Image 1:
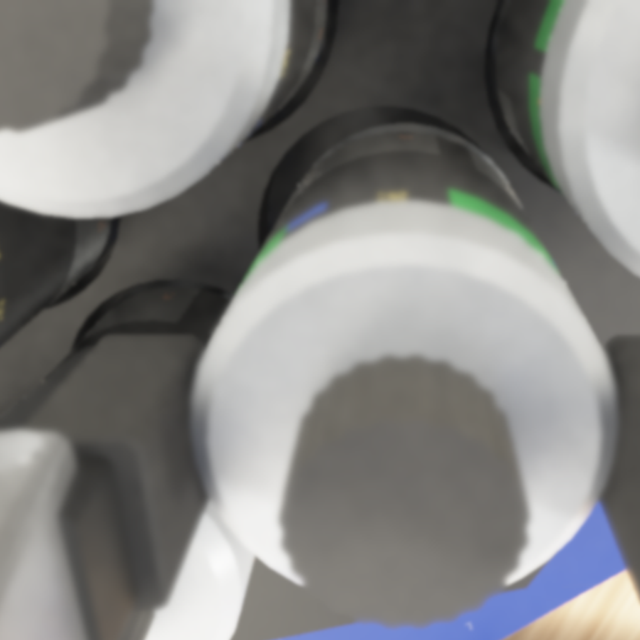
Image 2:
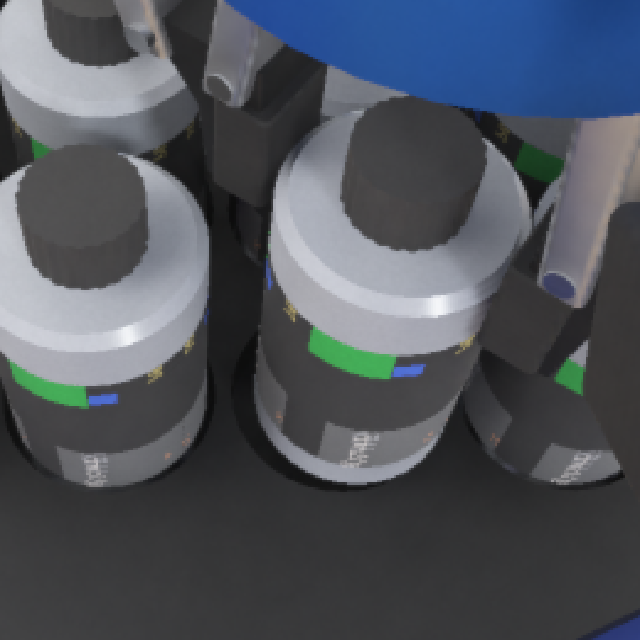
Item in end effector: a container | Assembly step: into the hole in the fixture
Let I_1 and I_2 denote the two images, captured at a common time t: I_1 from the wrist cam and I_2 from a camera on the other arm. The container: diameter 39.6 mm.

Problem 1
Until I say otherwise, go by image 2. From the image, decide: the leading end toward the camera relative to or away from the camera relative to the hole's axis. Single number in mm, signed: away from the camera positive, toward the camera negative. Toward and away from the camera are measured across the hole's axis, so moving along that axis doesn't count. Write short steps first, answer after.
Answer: Image 2: leading end at [349, 396], hole at [335, 392]
Image 1: leading end at [404, 245], hole at [385, 241]
Let g be the gap along the axis, d the offset away from image 2's camera, and s the offset to the right in image 2
s ≈ 2.9 mm
In image 2 it looks -0.1 mm out along the axis: 0.45 g + 0.89 d - 0.01 s = -0.1
In image 1 it looks 0.5 mm out along the axis: 0.27 g - 0.88 d - 0.39 s = 0.5
Solving: g = 2.2 mm, d = -1.2 mm
Final answer: -1.2

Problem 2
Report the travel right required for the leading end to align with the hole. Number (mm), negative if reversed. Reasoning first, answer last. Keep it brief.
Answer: Leading end at [349, 396], hole at [335, 392]
Gap along the axis ≈ 2.2 mm
Pushed straight in, it lands at [348, 401]
Its miss has a component of 14.1 px right
Scale that way ≈ 4.83 px/mm
Offset = 14.1 / 4.83 = 2.9 mm
Final answer: -2.9
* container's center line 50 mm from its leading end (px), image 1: [404, 368]
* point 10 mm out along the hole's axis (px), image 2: [341, 370]
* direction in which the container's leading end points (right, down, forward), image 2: [-0.04, 0.52, 0.85]
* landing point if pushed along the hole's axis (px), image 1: [404, 242]

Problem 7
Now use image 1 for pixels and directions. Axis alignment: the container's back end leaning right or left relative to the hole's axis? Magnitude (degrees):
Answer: 0°

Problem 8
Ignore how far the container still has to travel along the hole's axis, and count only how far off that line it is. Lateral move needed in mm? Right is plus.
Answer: -3.1 mm

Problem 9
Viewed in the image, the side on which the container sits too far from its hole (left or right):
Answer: Right
